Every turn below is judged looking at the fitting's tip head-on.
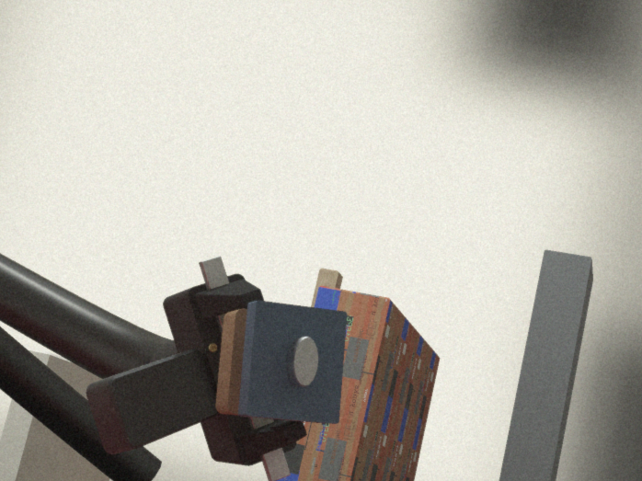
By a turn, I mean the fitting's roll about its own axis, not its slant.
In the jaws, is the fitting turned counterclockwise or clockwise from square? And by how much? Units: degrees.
Clockwise, 24°
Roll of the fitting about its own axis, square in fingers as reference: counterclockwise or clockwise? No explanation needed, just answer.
Clockwise
